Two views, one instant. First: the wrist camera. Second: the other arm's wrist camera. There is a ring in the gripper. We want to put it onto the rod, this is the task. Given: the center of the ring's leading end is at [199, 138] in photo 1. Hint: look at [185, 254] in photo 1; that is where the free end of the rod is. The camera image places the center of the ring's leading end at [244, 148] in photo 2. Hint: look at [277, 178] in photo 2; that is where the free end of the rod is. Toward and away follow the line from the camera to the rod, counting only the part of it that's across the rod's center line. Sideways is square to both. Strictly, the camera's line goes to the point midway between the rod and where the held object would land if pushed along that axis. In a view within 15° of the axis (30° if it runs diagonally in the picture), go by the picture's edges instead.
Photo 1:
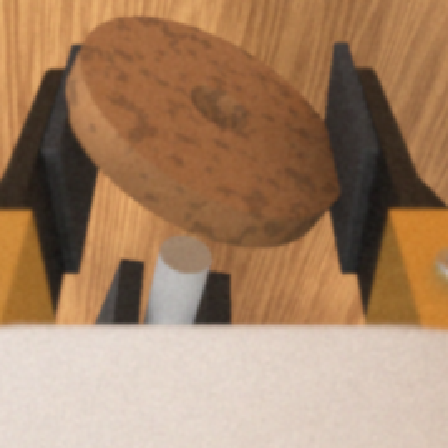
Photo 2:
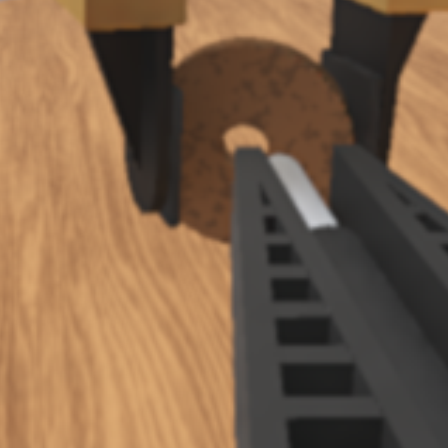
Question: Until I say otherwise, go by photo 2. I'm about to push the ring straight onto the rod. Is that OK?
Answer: Not yet. Tilt the ring's tail end 13.7° left and 8.3° towards the camera, pivoting on its leading end. Move the ring 2.6 mm right and 0.9 mm towards the camera. Then push it straight on.
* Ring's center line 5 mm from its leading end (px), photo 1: [216, 111]
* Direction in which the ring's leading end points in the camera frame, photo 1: [-0.45, 0.69, 0.57]
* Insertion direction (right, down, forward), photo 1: [-0.19, 0.75, 0.63]
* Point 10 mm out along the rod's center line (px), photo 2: [265, 157]
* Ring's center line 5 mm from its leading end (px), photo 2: [247, 140]
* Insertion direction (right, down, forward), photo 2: [0.01, 0.28, -0.96]
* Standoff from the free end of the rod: 20.5 mm
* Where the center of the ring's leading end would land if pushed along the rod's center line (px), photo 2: [266, 190]
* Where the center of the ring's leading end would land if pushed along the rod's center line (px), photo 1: [174, 242]
